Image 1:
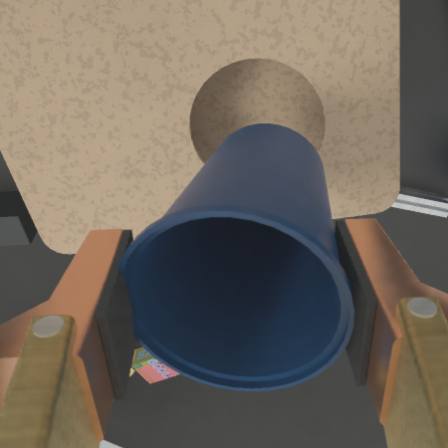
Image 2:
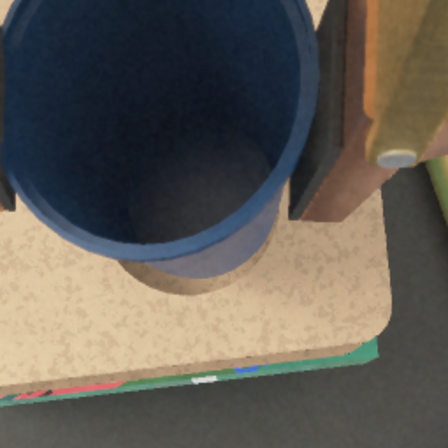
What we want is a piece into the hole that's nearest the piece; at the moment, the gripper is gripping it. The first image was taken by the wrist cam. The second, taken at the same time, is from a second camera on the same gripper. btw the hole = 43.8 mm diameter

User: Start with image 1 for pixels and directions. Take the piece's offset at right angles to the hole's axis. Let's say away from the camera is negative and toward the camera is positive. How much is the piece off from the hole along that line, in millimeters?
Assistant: -6.4 mm

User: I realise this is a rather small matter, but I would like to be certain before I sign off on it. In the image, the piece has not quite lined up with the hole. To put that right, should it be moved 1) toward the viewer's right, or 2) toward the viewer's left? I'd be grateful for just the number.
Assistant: 2

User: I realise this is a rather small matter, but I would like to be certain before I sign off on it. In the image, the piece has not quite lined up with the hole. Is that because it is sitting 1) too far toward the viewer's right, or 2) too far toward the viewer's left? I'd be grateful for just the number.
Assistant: 1

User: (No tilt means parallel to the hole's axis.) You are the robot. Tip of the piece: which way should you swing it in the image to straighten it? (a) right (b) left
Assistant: b

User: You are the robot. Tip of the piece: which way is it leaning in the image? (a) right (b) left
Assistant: a

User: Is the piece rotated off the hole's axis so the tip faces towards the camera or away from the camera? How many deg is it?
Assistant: towards, 2°

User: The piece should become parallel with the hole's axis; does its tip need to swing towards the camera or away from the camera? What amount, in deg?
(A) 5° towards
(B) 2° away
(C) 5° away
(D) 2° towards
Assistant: B

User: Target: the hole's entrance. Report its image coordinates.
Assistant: (257, 128)

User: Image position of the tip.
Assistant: (267, 177)

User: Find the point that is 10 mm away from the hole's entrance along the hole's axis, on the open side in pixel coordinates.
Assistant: (257, 140)

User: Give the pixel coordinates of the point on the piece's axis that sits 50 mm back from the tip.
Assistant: (238, 289)

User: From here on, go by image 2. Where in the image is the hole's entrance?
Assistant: (188, 203)

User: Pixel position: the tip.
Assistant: (200, 199)

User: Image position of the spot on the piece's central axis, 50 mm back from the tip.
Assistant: (156, 106)

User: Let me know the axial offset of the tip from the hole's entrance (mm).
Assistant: 23.1 mm

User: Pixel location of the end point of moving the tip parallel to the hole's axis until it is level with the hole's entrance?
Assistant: (199, 230)

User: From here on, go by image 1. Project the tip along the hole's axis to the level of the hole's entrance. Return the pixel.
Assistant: (266, 147)
